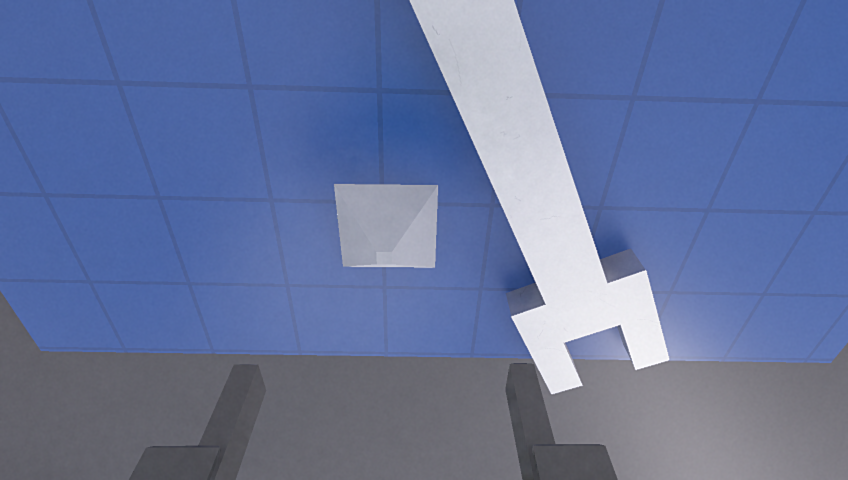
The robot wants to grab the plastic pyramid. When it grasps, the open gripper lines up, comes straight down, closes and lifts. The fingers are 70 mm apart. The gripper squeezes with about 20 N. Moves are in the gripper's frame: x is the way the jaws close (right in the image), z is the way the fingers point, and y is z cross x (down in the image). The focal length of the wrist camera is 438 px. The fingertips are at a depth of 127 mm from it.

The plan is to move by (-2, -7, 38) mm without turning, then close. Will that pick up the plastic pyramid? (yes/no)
no

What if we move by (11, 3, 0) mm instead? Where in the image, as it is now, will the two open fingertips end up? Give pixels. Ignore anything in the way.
(302, 378) and (541, 377)

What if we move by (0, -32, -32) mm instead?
(180, 401) and (552, 400)

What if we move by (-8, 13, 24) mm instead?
(268, 340) and (468, 340)

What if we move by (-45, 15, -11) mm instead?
(103, 439) and (348, 438)
